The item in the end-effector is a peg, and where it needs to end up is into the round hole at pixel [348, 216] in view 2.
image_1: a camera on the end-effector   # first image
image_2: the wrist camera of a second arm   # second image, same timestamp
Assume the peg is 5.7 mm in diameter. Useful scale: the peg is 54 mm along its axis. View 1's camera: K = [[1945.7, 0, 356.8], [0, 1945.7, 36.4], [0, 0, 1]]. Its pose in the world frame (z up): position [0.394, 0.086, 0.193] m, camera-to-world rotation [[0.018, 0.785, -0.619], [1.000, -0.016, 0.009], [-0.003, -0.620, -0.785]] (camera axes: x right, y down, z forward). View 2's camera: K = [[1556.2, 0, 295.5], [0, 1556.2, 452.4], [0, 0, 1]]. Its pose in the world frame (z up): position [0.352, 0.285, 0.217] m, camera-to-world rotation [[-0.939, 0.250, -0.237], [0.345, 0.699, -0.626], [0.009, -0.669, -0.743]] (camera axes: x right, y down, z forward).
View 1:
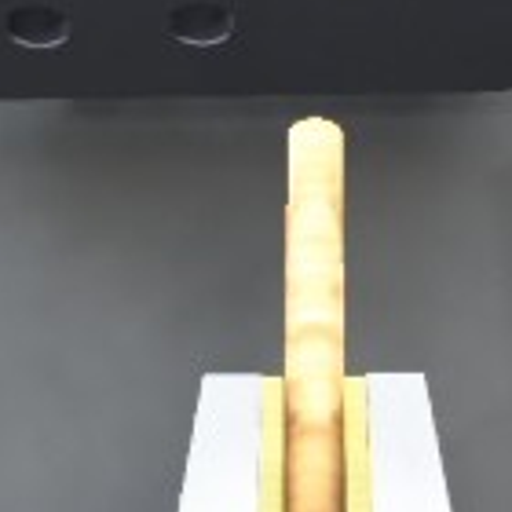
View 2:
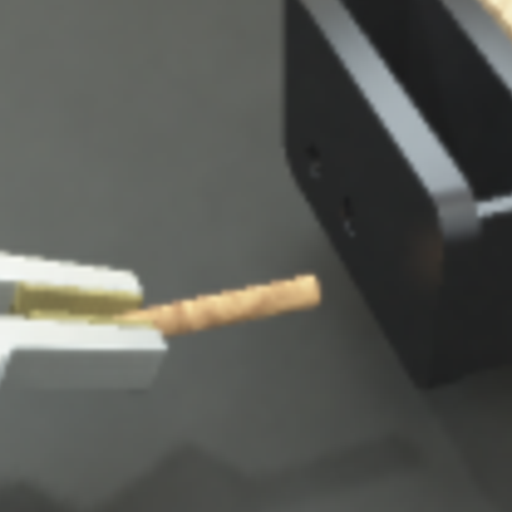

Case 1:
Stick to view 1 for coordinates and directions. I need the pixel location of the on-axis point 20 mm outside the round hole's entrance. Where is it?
(194, 175)

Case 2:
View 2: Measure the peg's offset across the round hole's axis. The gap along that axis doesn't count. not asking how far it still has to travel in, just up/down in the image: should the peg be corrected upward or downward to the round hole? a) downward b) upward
b

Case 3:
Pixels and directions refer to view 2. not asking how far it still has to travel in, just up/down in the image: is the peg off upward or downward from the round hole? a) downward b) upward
a

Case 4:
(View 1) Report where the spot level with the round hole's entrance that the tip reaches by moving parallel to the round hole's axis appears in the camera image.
(314, 50)

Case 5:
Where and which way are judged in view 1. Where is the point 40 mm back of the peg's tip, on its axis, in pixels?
(314, 469)

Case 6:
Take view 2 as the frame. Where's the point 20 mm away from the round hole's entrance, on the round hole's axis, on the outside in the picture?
(249, 239)

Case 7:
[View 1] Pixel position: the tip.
(315, 135)

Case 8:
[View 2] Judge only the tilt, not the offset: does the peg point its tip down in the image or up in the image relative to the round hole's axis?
down

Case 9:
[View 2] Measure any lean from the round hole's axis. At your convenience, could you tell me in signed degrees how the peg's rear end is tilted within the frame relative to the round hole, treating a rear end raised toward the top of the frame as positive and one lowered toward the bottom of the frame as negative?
+2°

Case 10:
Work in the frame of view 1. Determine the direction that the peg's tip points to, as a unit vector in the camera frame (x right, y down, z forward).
[-0.01, -0.76, 0.65]

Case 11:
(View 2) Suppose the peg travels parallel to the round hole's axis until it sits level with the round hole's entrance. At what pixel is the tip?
(371, 277)

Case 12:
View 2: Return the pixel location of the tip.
(313, 291)

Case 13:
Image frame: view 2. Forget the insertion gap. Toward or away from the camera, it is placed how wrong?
Too much toward the camera

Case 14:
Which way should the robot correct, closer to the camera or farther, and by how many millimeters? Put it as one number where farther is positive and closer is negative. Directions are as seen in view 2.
+5.7 mm

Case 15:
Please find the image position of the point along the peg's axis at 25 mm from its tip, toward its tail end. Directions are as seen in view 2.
(185, 317)

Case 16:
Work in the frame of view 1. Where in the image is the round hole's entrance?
(200, 24)

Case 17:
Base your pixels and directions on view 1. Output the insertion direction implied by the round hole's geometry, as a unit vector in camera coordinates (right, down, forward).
[-0.02, -0.78, 0.62]

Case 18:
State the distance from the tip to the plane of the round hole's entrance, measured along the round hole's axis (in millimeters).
11.6 mm
